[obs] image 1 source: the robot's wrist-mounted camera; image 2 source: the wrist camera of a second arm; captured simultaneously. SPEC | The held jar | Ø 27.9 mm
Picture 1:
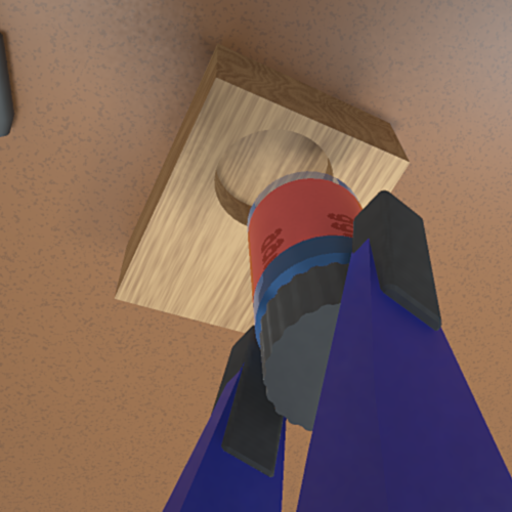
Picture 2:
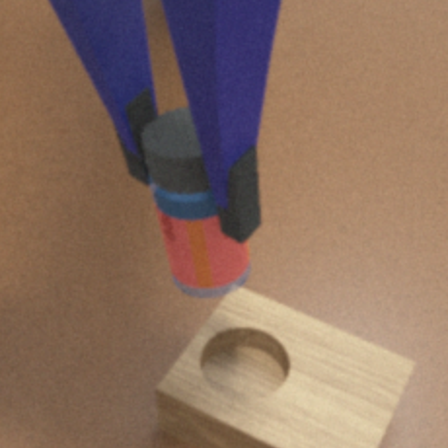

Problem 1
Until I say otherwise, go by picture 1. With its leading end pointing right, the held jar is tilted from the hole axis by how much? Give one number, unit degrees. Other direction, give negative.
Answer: -2

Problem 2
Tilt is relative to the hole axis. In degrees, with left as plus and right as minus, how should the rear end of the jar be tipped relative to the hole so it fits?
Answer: +2°
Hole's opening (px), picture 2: [245, 361]
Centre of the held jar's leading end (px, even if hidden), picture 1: [305, 222]
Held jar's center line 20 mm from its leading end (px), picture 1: [316, 261]

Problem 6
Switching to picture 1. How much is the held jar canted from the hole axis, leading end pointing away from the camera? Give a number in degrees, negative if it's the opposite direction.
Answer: +9

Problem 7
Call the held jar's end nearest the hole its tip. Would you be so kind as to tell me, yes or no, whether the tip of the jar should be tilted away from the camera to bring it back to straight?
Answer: No
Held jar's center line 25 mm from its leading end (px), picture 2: [202, 217]

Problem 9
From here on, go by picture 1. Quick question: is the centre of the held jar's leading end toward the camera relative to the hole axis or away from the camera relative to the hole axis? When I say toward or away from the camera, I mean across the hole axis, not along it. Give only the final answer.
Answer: Toward

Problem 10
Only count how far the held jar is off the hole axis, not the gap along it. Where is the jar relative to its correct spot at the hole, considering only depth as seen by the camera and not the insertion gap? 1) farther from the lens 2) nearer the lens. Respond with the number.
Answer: 2
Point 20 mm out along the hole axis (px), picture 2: [248, 330]
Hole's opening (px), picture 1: [275, 182]
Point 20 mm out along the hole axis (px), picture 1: [279, 218]
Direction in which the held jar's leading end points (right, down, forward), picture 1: [-0.21, -0.40, 0.89]
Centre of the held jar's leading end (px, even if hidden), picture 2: [212, 273]
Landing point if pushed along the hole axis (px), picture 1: [290, 139]
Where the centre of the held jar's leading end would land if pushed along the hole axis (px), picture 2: [209, 350]

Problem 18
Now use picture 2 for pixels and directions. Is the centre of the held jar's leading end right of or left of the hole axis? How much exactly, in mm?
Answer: 15.1 mm left

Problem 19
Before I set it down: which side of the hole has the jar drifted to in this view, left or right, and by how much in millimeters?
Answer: Left, 15.1 millimeters
